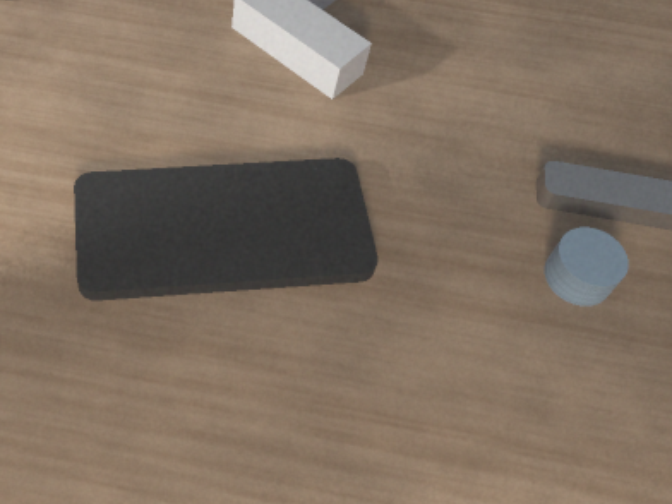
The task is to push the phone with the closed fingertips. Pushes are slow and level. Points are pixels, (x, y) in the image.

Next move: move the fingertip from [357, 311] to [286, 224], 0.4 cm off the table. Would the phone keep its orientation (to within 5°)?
No
